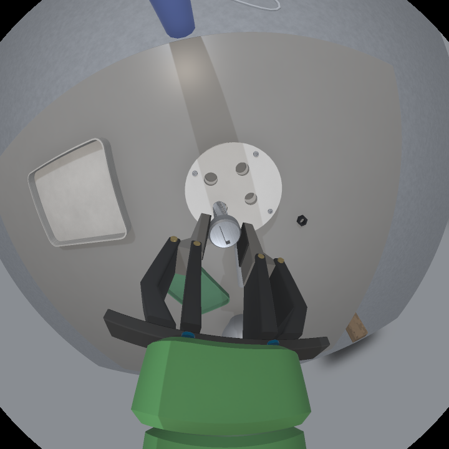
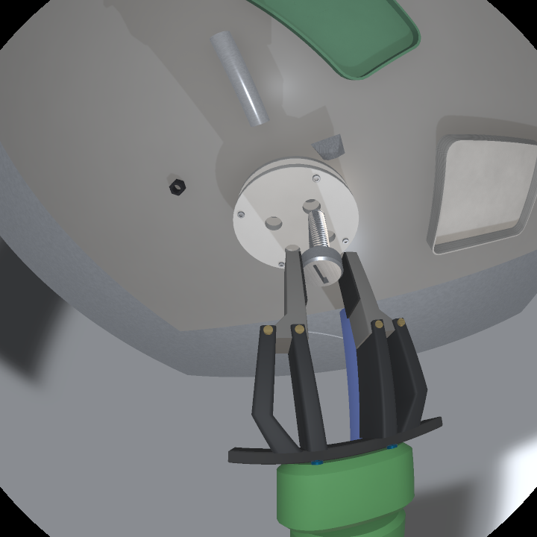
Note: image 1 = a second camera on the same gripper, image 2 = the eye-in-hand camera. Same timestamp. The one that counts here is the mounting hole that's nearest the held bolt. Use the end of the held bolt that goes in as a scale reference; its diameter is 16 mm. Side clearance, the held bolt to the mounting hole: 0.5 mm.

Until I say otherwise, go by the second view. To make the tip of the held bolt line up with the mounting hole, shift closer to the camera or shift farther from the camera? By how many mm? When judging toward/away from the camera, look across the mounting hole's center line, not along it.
Closer, 5.4 mm

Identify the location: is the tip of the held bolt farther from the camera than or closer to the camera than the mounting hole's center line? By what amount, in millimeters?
Farther, 5.4 mm

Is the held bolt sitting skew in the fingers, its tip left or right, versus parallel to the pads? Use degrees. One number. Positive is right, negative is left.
+6

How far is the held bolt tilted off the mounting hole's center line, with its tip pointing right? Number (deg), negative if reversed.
+3

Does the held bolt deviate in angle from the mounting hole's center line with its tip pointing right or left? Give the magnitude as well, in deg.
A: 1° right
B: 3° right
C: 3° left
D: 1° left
B
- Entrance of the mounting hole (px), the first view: (221, 208)
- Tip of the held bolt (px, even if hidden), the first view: (218, 206)
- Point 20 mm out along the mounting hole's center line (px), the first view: (221, 214)
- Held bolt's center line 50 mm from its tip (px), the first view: (223, 225)
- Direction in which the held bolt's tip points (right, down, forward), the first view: [-0.11, -0.46, 0.88]
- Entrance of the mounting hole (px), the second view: (311, 207)
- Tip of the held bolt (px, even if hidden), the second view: (316, 216)
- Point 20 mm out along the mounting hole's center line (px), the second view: (314, 219)
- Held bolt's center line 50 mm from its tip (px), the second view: (320, 254)
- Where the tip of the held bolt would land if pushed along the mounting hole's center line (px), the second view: (315, 211)
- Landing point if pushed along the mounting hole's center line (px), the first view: (218, 204)

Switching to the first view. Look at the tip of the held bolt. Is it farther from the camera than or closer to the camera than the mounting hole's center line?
Closer

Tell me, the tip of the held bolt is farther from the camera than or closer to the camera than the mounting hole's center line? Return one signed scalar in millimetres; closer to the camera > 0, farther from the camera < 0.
+5.4
